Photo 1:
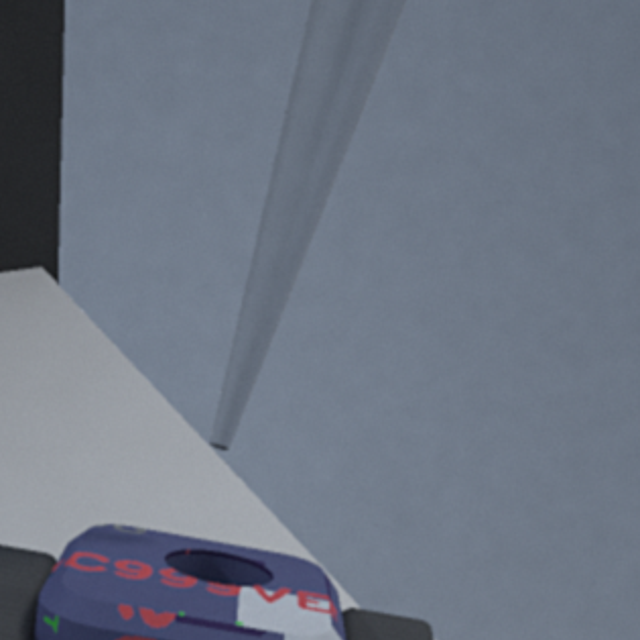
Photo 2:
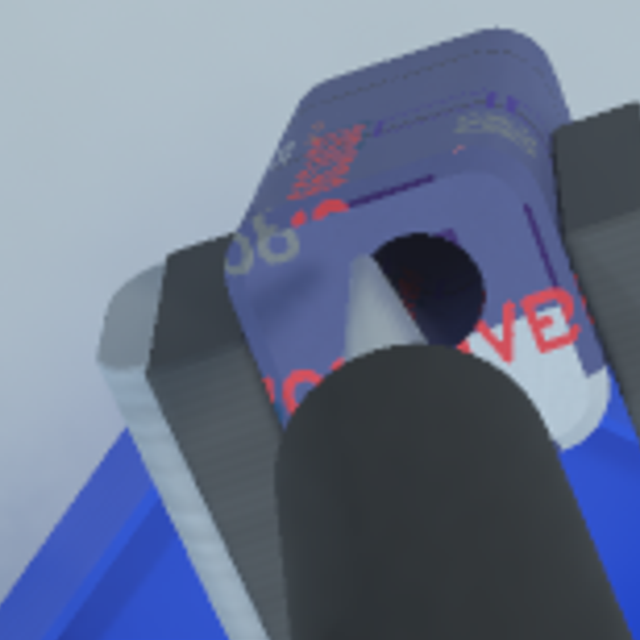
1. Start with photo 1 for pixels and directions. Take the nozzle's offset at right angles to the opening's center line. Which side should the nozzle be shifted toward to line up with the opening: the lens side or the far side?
the lens side

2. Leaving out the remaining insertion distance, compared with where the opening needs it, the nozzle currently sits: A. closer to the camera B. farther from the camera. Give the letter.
B

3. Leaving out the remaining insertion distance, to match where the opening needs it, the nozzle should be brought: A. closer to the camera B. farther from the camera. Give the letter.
A

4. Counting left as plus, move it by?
-1.8 mm

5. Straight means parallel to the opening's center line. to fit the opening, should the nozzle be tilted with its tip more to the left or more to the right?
right

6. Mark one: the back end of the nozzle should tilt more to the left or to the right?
left
